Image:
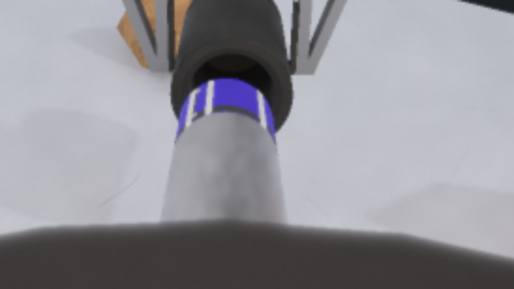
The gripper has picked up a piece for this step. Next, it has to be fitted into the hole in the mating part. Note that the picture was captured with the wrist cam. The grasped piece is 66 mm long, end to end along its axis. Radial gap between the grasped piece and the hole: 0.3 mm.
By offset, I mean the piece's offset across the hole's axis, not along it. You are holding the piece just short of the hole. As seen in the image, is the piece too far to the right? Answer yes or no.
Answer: No
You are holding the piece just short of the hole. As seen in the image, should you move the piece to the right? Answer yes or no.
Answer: Yes
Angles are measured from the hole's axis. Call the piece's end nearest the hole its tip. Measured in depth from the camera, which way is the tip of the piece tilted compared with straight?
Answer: Away from the camera
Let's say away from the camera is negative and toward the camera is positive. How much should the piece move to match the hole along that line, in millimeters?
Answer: -2.7 mm
